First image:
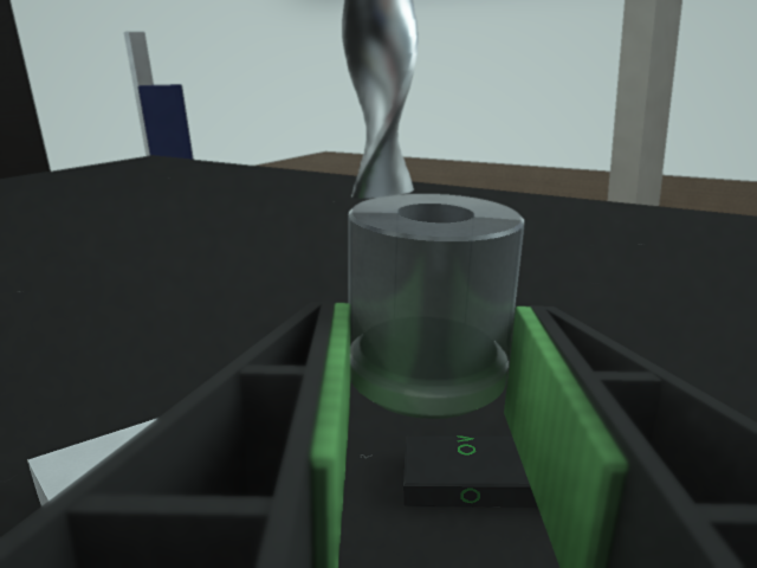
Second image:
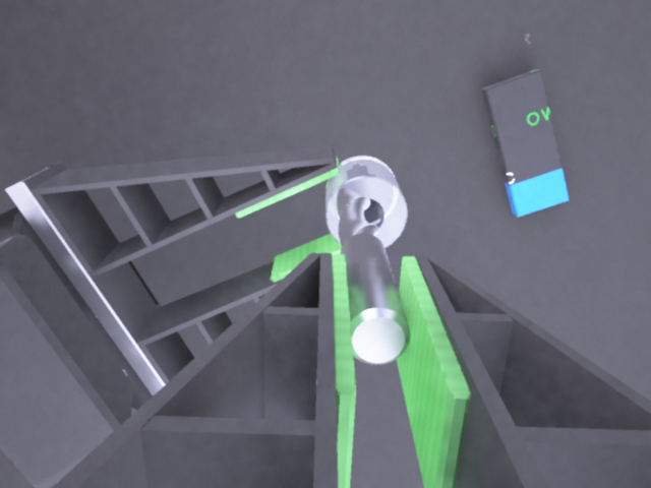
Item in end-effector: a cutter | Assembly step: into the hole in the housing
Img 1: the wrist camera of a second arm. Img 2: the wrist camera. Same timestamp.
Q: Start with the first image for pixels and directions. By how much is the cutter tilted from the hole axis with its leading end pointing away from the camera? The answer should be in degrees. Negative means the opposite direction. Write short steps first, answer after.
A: Leading end at [383, 193]
20 mm back along its center line: [379, 12]
If it were straight, that would be at [387, 11]
The difference has a component of 0.3 px further from the camera
At about 0.73 px/mm, that's 0.3 / 0.73 = 0.4 mm
Its rear end leans asin(0.4 / 20) = 1° that way, so its leading end points nearer to the camera
Answer: -1
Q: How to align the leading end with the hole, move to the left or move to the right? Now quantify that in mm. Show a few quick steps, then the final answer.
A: Leading end at [383, 193], hole at [435, 212]
Gap along the axis ≈ 2.6 mm
Pushed straight in, it lands at [382, 214]
Its miss has a component of 52.8 px to the left
Scale that way ≈ 8.09 px/mm
Offset = 52.8 / 8.09 = 6.5 mm
Answer: Right, 6.5 mm
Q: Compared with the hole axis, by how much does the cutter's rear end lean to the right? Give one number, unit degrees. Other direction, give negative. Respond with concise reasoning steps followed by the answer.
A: Leading end at [383, 193]
20 mm back along its center line: [379, 12]
If it were straight, that would be at [387, 11]
The difference has a component of 8.4 px to the left
At about 9.14 px/mm, that's 8.4 / 9.14 = 0.9 mm
Its rear end leans asin(0.9 / 20) = 3° that way, so its leading end points to the right
Answer: -3
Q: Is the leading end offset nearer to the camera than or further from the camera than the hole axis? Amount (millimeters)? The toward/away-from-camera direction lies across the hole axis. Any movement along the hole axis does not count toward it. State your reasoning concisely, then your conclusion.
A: The first image: leading end at [383, 193], hole at [435, 212]
The second image: leading end at [352, 199], hole at [366, 215]
Let g be the gap along the axis, d the offset away from the first image's camera, and s the offset to the right in the first image
s ≈ -6.5 mm
In the first image it looks 2.0 mm out along the axis: 0.97 g + 0.25 d + 0.01 s = 2.0
In the second image it looks -2.7 mm across the axis (right is positive): 0.99 d + 0.14 s = -2.7
Solving: g = 2.6 mm, d = -1.8 mm
Answer: Nearer, 1.8 mm
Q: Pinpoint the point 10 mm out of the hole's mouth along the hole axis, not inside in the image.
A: [440, 130]
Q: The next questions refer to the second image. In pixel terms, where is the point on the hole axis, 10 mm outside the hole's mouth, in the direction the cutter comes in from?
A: [369, 229]
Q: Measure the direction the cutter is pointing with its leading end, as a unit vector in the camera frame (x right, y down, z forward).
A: [0.00, -0.34, 0.94]
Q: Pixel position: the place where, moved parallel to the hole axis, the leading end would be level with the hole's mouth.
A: [351, 196]
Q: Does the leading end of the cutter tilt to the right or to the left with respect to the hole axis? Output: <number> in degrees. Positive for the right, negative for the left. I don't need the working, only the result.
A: -1
